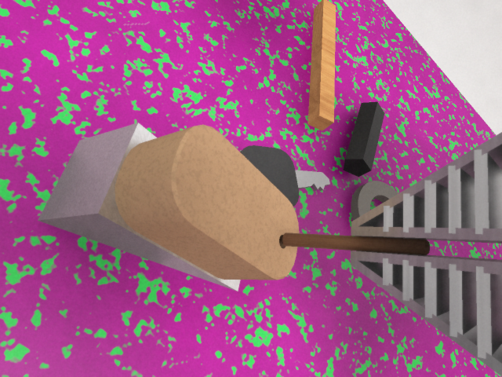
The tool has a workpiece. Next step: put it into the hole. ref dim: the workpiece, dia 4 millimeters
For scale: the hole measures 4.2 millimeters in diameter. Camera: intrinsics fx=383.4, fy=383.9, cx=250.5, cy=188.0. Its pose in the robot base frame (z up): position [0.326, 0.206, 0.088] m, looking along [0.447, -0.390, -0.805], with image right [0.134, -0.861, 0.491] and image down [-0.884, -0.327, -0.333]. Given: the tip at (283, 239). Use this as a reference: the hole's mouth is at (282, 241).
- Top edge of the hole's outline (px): (282, 234)
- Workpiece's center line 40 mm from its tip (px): (427, 247)
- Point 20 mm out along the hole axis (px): (345, 237)
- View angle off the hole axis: 58 degrees
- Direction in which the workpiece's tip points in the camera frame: [-0.84, 0.02, 0.54]

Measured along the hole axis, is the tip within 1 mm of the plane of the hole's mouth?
Yes
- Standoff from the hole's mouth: 0.3 mm
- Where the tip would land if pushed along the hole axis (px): (282, 239)
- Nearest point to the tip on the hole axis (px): (283, 241)

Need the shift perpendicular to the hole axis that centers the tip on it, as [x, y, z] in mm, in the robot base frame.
[-0.7, -0.1, -0.1]

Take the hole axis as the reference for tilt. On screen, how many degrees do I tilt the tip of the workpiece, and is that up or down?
6°, down

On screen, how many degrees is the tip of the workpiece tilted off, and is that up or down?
6°, up

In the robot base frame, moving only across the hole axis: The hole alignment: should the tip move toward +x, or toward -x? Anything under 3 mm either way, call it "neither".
neither

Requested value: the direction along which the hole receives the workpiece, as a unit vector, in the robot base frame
[0.03, 0.42, -0.91]

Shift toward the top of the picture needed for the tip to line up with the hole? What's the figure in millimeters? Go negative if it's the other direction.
-0.7

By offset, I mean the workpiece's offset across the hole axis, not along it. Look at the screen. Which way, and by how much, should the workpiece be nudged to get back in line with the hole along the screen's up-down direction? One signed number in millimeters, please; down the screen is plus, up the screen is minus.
+0.7 mm

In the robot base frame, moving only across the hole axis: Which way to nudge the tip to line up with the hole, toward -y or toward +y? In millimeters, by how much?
-y, 0.1 mm

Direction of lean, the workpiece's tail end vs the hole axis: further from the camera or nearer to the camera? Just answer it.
Further

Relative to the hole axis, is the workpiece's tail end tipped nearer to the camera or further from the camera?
Further
